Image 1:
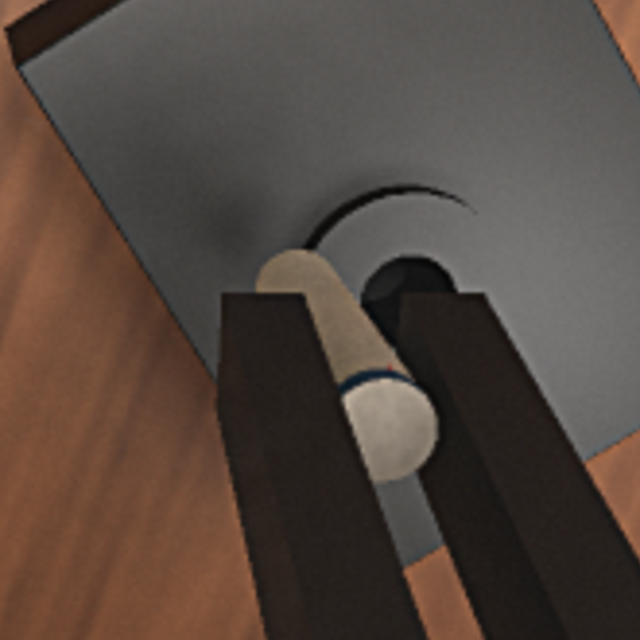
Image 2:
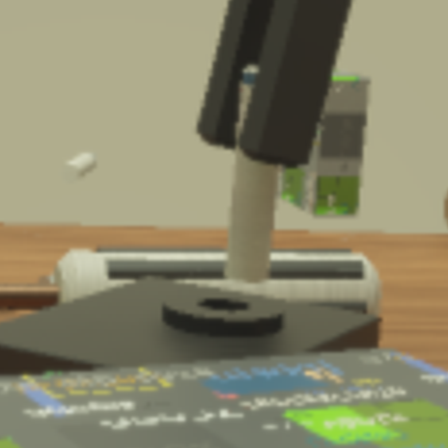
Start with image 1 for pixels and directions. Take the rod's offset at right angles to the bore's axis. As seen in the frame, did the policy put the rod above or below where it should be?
Above
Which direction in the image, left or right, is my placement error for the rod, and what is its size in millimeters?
Left, 13 mm
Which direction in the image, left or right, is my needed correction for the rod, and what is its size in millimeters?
Right, 13 mm
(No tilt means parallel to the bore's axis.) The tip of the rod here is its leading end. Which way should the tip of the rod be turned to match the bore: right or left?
Left
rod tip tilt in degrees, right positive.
2
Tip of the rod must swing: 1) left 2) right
1
